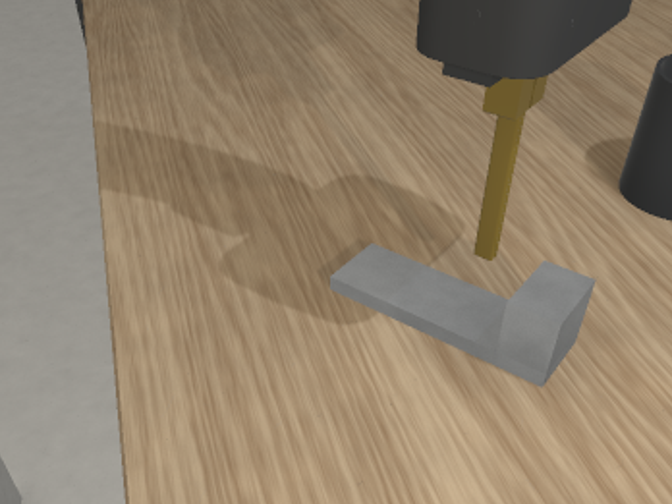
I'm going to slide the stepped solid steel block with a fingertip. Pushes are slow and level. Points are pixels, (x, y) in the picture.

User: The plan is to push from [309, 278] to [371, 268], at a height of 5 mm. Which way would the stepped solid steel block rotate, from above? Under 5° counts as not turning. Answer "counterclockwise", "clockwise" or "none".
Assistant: clockwise

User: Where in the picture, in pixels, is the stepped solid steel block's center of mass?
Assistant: [487, 311]

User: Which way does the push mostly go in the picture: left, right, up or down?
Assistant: right
